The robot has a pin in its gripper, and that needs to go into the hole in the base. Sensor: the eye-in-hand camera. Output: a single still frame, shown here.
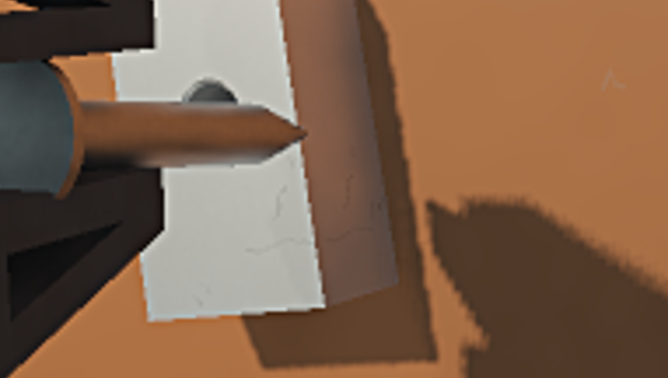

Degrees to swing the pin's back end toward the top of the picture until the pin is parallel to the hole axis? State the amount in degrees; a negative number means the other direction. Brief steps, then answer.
Tip at (304, 134)
30 mm back along its center line: (68, 135)
If it were straight, that would be at (69, 163)
The difference has a component of 27.5 px toward the top of the picture
At about 14.05 px/mm, that's 27.5 / 14.05 = 2.0 mm
Its back end leans asin(2.0 / 30) = 4° that way, so its tip points toward the bottom of the picture
=> -4
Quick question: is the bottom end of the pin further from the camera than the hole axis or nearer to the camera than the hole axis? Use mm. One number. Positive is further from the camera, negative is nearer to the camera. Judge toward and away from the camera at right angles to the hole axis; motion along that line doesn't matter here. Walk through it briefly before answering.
Tip at (304, 134), hole at (209, 119)
Gap along the axis ≈ 1.1 mm
Pushed straight in, it lands at (311, 133)
Its miss has a component of 99.9 px nearer to the camera
Scale that way ≈ 8.71 px/mm
Offset = 99.9 / 8.71 = 11.5 mm
=> -11.5
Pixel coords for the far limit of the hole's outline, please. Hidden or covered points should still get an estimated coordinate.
(181, 122)
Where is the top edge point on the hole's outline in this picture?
(205, 83)
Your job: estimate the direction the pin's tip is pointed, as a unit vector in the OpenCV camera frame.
[0.57, 0.04, 0.82]
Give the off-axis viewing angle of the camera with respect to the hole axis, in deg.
38
